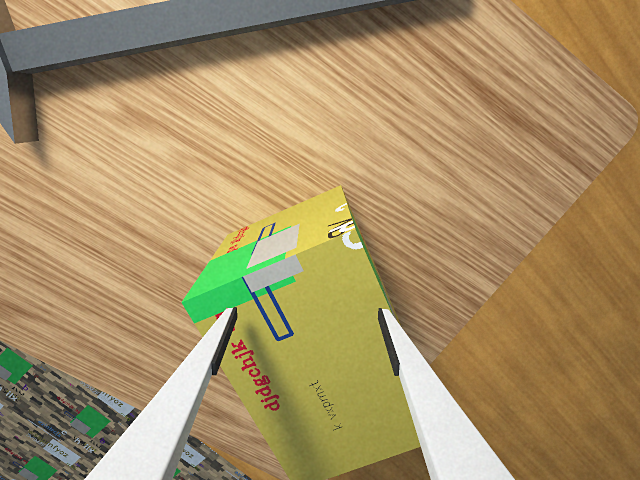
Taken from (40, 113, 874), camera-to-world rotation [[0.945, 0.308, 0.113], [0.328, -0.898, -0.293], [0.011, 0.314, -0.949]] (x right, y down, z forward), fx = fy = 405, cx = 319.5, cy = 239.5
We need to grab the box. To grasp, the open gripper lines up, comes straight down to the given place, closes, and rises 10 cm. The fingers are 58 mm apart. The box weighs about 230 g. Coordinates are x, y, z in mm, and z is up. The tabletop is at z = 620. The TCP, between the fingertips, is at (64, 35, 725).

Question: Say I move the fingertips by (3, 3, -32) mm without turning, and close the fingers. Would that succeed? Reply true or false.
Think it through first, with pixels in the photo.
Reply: Open fingertips: (256, 276) and (375, 277)
Their height above the table: 73 mm
Way in: a finger hits the box at (246, 302).
Answer: false
